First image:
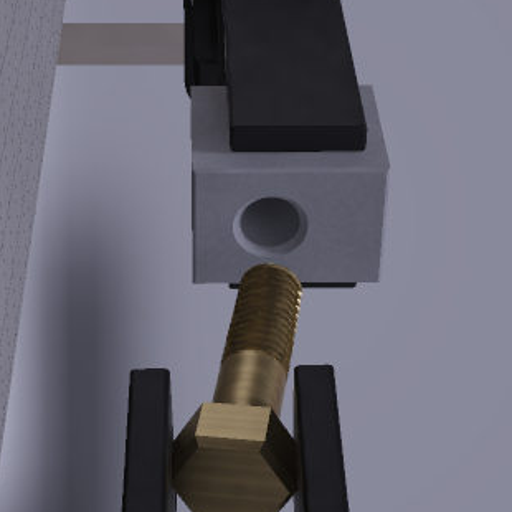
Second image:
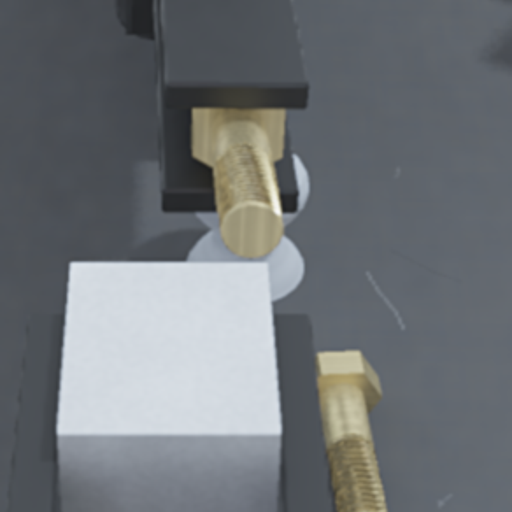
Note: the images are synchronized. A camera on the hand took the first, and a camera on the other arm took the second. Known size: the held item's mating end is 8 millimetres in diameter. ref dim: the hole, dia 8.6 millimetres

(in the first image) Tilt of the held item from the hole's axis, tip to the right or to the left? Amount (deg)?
right, 10°
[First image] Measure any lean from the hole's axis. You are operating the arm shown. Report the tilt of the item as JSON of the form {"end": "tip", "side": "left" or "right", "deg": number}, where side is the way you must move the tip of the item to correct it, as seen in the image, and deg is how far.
{"end": "tip", "side": "left", "deg": 10}
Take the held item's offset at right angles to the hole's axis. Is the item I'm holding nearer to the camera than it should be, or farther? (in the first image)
It's nearer than it should be.
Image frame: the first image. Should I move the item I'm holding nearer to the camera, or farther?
I should move it farther.
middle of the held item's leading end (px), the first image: (271, 287)
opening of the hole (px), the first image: (270, 226)
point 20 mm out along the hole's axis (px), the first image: (278, 311)
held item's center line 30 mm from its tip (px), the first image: (236, 454)
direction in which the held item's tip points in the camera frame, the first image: [0.15, -0.56, 0.81]
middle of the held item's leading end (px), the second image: (252, 231)
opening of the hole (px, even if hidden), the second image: (173, 380)
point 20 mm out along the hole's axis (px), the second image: (172, 262)
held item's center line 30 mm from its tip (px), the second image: (238, 130)
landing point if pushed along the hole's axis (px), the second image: (263, 391)
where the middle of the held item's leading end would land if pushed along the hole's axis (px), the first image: (260, 168)
